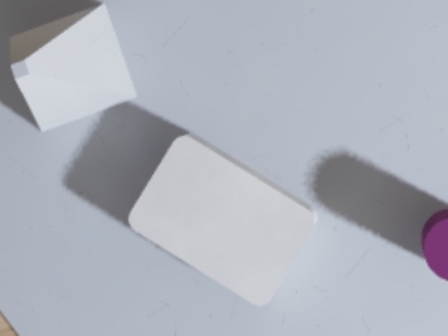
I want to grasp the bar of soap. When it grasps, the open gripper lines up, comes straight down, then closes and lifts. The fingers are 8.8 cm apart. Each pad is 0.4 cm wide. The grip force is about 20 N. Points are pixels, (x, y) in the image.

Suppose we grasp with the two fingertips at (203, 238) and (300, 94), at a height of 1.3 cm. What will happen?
A finger hits the bar of soap on the way in.
